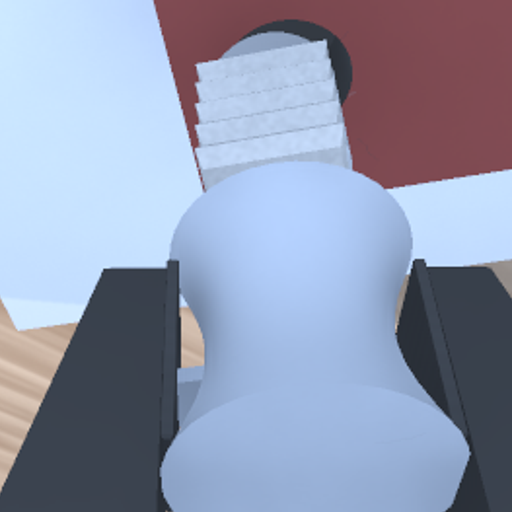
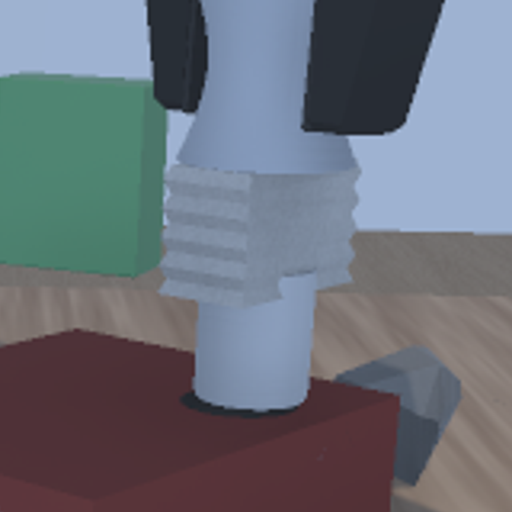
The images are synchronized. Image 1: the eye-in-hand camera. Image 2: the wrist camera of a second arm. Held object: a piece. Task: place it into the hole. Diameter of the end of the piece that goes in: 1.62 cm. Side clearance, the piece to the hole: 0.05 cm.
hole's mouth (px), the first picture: x=286, y=80
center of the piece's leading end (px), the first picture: x=271, y=86
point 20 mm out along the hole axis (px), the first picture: x=298, y=173
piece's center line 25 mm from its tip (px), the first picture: x=284, y=209
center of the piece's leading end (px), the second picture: x=250, y=395
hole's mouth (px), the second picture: x=239, y=402
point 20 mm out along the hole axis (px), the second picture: x=248, y=263
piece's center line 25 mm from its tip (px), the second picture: x=262, y=219
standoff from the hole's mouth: 1.4 mm
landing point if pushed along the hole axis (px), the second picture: x=249, y=405
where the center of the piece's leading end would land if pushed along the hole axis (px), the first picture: x=271, y=80
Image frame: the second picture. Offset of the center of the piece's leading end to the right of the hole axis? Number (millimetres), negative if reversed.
1.5
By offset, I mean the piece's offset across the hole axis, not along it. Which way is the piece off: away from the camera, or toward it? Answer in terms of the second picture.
toward
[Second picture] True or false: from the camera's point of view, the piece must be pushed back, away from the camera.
True
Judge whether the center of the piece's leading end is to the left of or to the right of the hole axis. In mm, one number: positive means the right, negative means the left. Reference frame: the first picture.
-2.0
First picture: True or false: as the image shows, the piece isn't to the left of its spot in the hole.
False
